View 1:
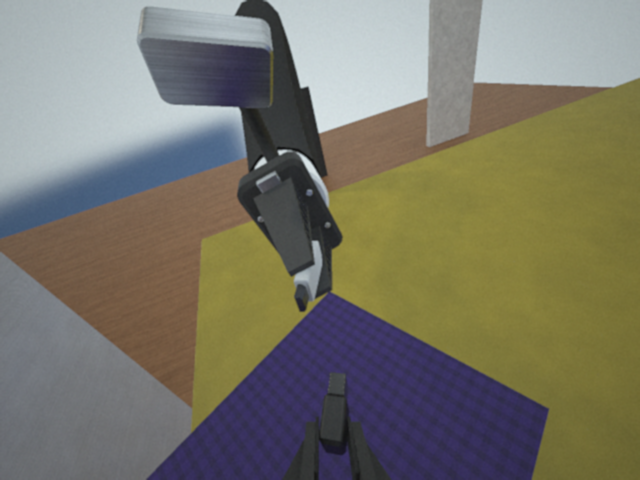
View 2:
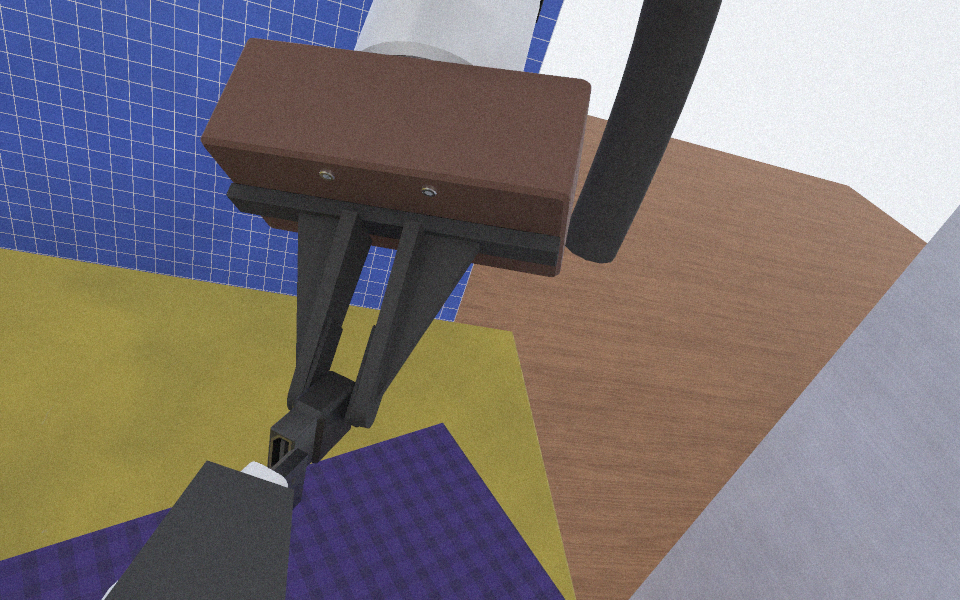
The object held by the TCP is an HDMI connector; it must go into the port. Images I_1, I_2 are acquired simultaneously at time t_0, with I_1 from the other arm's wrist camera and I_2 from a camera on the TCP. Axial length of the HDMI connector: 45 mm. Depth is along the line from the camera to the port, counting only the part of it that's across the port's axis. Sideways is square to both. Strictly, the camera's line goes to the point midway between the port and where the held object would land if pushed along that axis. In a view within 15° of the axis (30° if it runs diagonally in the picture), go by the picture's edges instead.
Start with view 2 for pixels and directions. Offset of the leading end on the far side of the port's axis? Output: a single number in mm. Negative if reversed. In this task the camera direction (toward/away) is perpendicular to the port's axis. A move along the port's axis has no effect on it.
-37.0

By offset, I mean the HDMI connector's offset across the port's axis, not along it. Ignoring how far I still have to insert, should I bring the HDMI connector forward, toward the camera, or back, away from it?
I should bring it back.

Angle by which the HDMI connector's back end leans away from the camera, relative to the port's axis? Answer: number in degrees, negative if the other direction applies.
0.0

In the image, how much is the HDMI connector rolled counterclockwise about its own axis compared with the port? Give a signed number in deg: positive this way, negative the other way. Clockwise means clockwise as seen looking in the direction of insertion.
-1.2
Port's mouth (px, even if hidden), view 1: [339, 379]
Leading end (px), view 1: [300, 304]
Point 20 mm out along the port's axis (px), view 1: [343, 344]
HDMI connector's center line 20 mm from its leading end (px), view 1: [307, 277]
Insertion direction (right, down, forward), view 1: [-0.17, 0.66, -0.73]
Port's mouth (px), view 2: [279, 457]
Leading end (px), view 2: [296, 472]
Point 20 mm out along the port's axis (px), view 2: [226, 507]
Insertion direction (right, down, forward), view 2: [0.37, -0.38, 0.85]
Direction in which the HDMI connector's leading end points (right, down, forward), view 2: [0.37, -0.38, 0.85]
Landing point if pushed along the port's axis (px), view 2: [361, 406]
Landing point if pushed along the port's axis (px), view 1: [289, 348]
